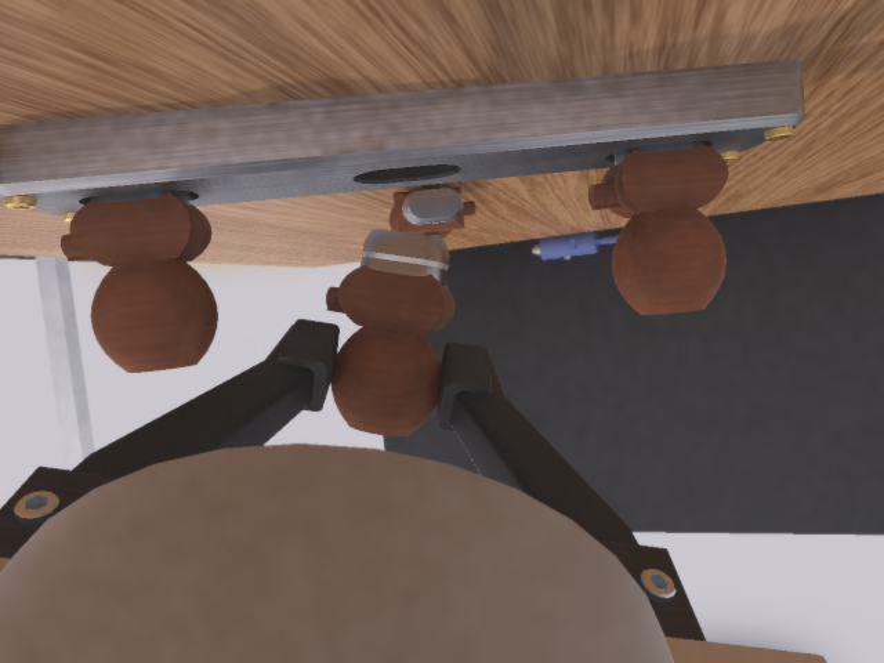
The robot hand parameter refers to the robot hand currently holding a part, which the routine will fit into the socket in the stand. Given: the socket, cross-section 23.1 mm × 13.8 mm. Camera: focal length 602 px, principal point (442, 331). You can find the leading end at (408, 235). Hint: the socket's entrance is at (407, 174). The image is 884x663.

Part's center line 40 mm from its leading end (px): (382, 405)
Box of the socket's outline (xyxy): [356, 165, 457, 183]
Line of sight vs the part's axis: 83°
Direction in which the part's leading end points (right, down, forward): [0.16, -0.99, -0.03]
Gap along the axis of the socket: 13 mm
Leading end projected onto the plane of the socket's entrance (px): (402, 177)
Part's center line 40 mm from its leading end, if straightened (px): (427, 406)
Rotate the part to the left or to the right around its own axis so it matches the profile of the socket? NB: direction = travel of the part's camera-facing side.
Right
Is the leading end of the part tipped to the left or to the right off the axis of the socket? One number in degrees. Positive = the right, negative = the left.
15
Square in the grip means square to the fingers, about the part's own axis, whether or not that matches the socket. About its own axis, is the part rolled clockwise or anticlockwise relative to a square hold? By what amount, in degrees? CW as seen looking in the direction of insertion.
Anticlockwise, 15°
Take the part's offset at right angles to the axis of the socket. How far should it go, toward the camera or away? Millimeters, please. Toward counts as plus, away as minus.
+3 mm
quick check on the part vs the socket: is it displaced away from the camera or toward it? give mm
away from the camera, 3 mm
